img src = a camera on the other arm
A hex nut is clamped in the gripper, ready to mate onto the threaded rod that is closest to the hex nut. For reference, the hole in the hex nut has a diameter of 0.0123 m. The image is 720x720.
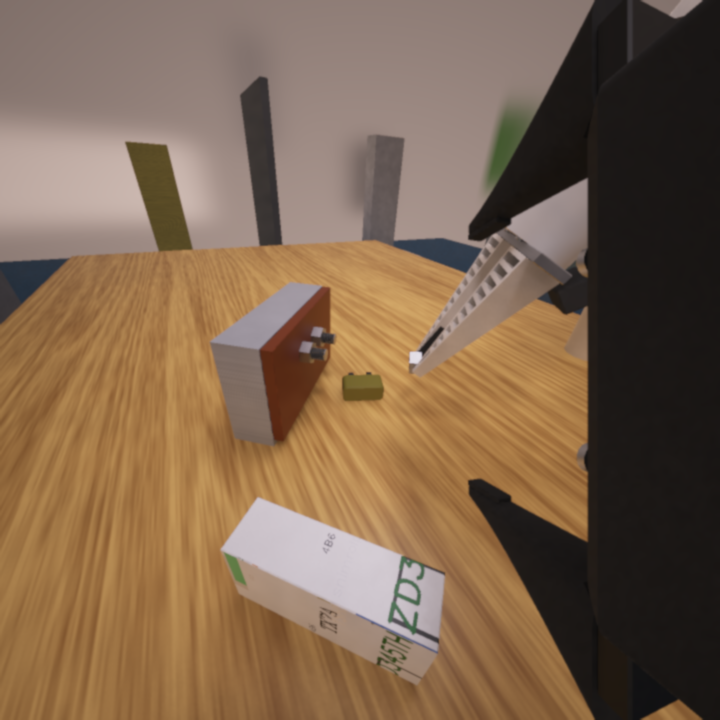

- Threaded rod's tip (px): (326, 355)
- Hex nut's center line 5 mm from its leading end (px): (414, 362)
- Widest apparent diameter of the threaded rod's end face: 12 px
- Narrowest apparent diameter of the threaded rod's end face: 3 px
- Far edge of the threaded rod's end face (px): (327, 355)
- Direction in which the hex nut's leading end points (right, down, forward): [-0.99, -0.05, 0.15]
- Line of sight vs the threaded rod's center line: 75.2°
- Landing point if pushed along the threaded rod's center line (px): (326, 350)
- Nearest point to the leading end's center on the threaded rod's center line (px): (408, 367)

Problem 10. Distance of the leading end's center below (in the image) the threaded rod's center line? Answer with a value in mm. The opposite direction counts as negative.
-4.5

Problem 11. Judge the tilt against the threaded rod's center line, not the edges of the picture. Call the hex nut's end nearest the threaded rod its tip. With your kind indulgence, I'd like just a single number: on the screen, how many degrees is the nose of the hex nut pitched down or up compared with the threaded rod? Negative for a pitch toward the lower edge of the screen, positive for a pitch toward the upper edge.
-5.4°

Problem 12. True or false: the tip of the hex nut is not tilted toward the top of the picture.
True

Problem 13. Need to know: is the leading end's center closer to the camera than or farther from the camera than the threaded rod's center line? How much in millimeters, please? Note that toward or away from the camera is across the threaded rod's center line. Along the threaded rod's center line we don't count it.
Can't tell exactly from this view: probably between 4.0 mm closer and 11.0 mm farther. I'd look again from closer, or from another side.
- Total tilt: 5.4°
